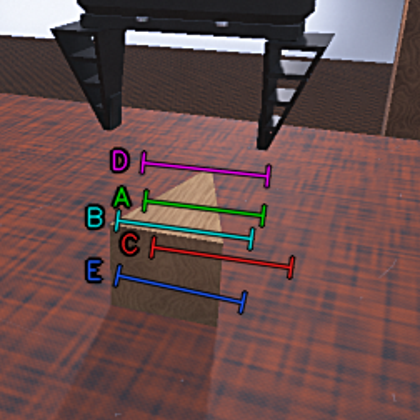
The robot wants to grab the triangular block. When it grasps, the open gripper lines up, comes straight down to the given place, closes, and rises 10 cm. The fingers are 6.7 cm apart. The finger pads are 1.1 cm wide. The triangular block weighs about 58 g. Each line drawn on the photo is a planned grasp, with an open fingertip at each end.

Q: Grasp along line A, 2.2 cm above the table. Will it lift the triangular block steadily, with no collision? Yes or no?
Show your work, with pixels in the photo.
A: Open fingertips: (145, 200) and (263, 215)
Way in: clear.
The fingers overlap it by 2.1 cm from their tips.
Width at the pads: 0.9 cm
Once gripped, the pads press on it about 15° from head-on.
Weight: about 58 g
Center of mass: (181, 247), 4.7 cm horizontally from the middle of where it's gripped
The pads can hold that.
Answer: Yes
